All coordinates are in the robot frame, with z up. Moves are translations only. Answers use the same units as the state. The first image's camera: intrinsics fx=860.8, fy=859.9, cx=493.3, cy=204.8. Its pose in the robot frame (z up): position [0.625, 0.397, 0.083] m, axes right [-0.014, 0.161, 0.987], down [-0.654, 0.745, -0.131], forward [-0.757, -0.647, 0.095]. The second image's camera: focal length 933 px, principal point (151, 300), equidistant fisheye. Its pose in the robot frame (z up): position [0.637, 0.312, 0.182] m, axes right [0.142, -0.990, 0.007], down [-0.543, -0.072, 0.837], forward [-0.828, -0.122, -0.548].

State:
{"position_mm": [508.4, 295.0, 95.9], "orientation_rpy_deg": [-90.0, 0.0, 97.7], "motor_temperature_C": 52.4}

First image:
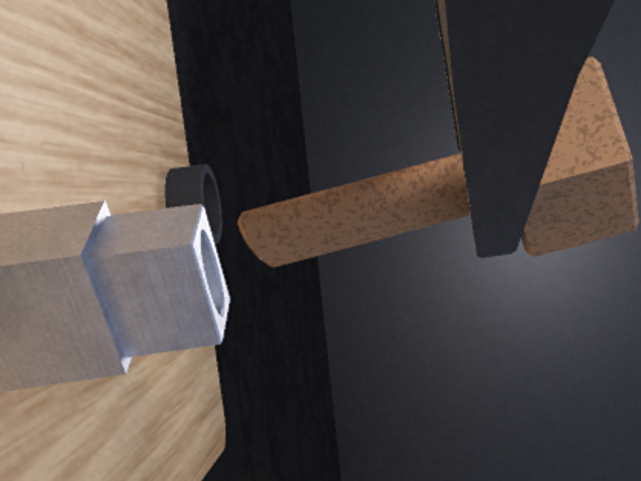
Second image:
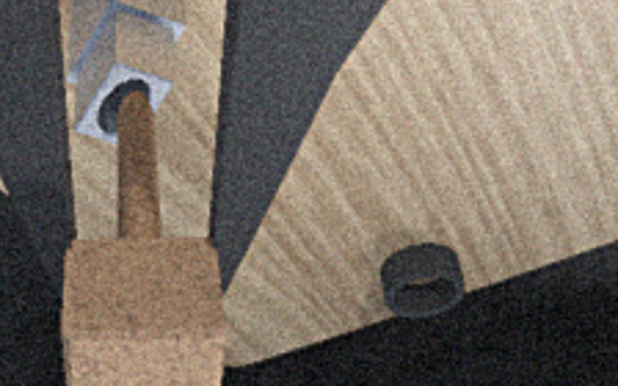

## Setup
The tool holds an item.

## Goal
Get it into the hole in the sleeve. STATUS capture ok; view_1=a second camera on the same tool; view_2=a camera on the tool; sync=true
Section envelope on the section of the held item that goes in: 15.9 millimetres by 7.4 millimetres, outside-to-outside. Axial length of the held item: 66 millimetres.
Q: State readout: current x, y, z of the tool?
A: [508.4, 295.0, 95.9]
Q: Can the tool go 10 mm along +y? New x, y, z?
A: [508.4, 305.0, 95.9]
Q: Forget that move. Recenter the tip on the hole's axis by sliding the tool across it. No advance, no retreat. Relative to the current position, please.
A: [-4.9, 2.1, 0.0]
